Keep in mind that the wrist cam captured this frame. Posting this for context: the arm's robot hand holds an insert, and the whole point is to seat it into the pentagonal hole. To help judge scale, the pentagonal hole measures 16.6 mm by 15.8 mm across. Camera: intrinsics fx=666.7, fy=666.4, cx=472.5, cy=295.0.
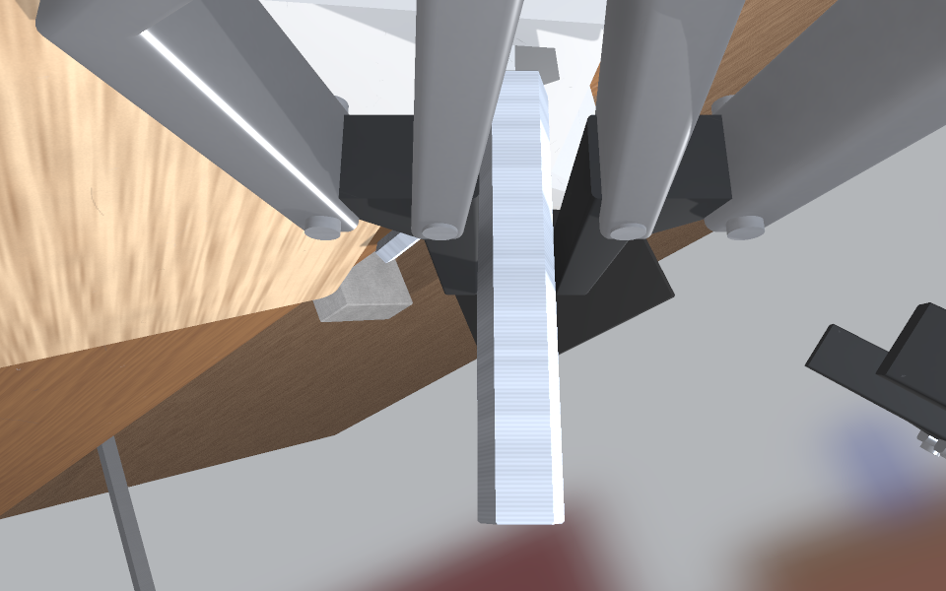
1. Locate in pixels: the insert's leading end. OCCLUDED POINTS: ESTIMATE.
[512, 88]

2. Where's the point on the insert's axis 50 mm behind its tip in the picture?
[518, 336]

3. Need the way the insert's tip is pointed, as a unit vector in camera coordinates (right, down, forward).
[0.00, -0.95, 0.30]

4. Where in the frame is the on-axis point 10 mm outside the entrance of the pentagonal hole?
[523, 111]

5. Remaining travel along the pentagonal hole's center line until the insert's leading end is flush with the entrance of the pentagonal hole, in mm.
6.8 mm

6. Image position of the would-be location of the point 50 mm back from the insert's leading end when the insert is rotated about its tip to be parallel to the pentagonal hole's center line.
[518, 336]

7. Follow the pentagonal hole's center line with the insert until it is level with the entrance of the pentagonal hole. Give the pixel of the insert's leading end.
[512, 58]

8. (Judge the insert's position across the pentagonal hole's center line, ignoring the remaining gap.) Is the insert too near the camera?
Yes

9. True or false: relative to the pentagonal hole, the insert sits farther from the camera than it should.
False

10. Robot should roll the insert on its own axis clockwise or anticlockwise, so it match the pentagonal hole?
clockwise
